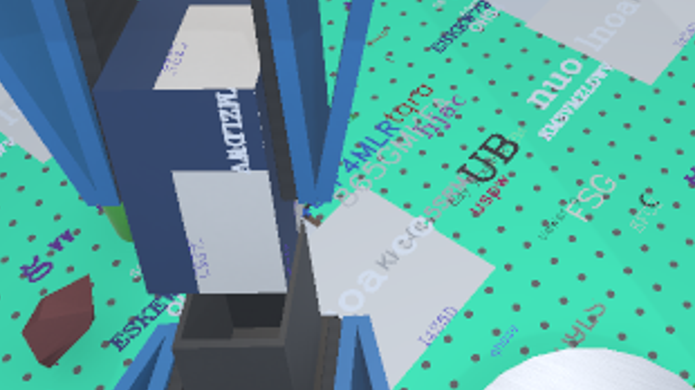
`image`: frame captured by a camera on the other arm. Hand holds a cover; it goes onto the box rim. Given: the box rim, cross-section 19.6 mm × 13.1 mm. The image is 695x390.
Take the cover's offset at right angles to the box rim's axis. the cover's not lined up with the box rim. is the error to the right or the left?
to the right
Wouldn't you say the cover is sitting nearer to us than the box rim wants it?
No
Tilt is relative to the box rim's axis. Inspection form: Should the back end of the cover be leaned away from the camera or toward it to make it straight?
The back end should be leaned 1.7° toward the camera.
